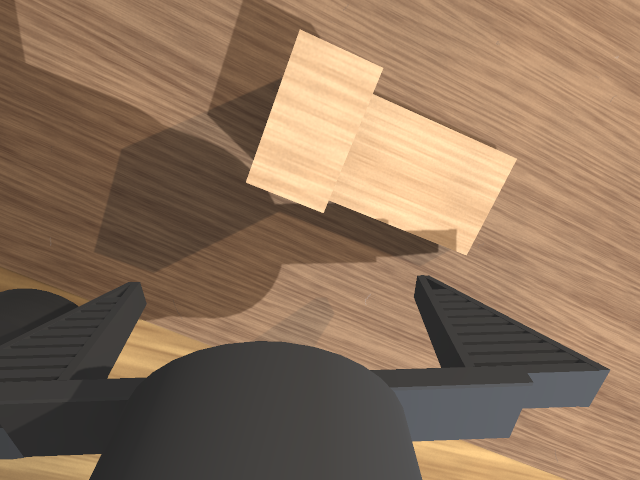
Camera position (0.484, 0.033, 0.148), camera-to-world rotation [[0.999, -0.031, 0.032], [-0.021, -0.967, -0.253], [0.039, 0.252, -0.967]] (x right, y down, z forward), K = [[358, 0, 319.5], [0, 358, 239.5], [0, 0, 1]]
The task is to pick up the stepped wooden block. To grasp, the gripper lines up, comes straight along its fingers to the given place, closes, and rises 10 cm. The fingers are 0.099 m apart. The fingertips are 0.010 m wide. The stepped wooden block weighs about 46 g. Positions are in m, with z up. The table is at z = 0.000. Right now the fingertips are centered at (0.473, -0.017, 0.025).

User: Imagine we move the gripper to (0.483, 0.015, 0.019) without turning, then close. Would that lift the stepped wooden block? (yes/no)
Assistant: no
